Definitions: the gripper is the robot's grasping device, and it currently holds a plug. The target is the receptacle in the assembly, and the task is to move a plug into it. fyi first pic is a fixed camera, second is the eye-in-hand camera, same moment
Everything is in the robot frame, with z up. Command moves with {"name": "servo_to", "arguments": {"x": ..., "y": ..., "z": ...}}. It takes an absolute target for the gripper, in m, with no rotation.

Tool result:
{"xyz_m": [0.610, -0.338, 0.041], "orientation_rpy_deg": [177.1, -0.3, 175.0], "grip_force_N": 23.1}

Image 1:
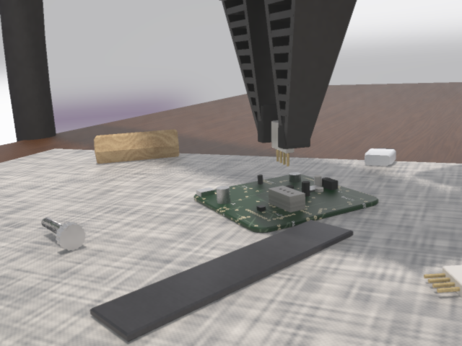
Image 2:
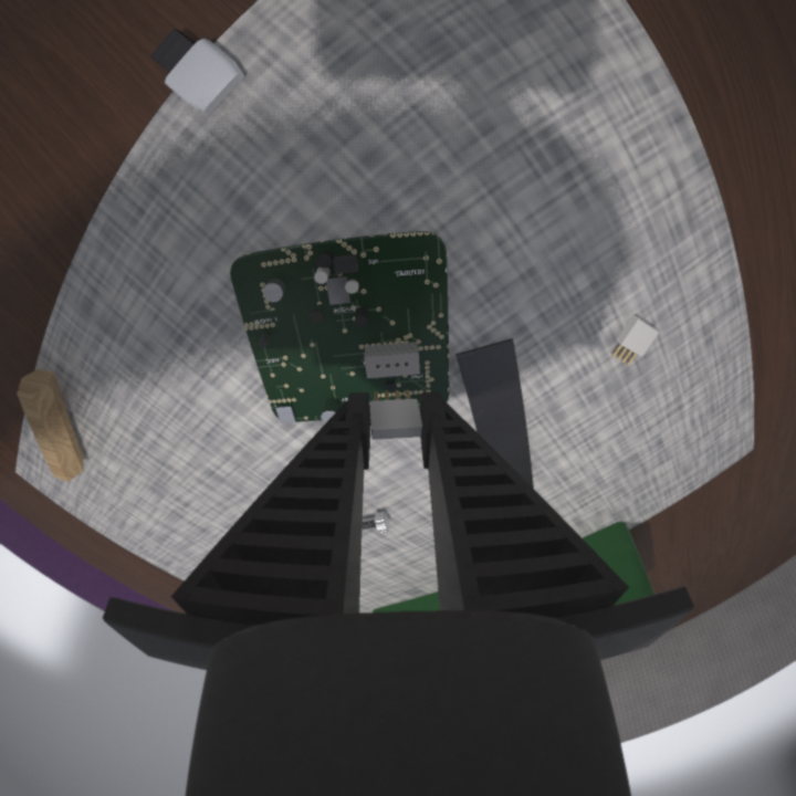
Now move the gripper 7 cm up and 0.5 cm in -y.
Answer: {"name": "servo_to", "arguments": {"x": 0.610, "y": -0.343, "z": 0.111}}
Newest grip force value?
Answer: 23.1 N
